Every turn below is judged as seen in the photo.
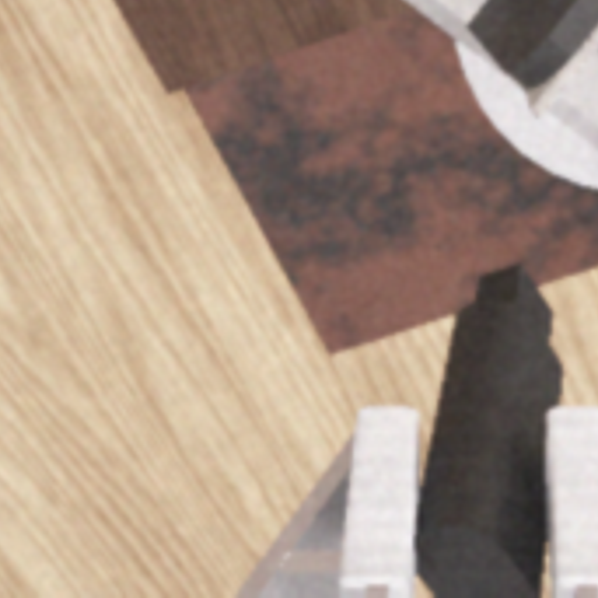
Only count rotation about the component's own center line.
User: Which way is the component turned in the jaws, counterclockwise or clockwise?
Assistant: counterclockwise
